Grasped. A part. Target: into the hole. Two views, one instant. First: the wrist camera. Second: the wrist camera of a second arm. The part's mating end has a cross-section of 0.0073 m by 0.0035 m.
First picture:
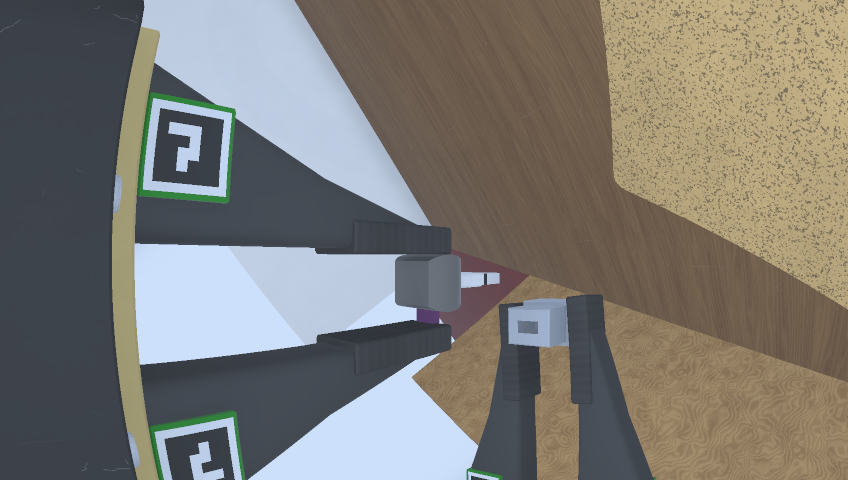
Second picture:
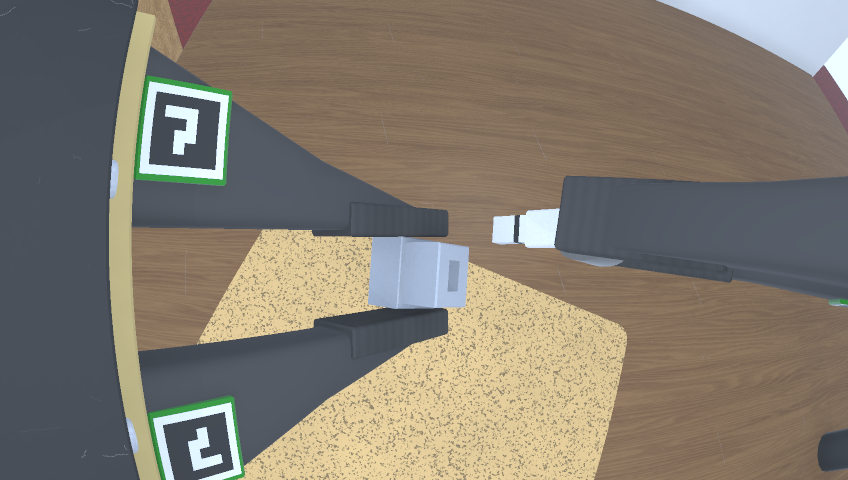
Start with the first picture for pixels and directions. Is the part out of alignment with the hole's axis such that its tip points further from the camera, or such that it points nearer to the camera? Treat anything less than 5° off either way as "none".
none

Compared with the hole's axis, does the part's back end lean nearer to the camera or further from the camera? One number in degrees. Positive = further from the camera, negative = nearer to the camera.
1

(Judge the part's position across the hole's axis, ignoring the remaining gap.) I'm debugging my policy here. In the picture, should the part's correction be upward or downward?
Downward

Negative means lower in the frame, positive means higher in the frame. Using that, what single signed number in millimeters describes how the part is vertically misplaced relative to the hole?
+18 mm

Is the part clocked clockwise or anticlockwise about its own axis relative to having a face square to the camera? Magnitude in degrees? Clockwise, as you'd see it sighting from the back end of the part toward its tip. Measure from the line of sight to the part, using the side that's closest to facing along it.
Clockwise, 5°

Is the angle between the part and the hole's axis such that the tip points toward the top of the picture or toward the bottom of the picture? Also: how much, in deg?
Up, 1°

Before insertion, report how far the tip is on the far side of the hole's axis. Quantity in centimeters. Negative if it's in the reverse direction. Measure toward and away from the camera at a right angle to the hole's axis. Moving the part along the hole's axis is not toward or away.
1.1

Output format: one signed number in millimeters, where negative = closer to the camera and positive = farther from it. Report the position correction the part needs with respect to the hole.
-11
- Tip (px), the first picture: (491, 277)
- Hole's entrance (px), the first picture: (527, 327)
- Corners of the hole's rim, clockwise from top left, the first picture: (517, 320), (538, 321), (538, 334), (517, 332)
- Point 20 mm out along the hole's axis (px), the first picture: (490, 335)
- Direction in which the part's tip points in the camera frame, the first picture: [0.73, 0.03, 0.68]
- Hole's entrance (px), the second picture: (453, 276)
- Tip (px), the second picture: (496, 230)
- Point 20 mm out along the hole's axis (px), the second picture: (522, 280)
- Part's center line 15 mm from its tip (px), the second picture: (543, 228)
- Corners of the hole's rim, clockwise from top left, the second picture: (449, 260), (459, 261), (457, 291), (447, 291)
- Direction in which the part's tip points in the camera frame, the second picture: [-0.72, 0.02, 0.69]
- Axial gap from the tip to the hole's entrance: 0.1 cm
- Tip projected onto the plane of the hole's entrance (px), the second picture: (492, 230)
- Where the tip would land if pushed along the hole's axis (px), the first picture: (493, 277)
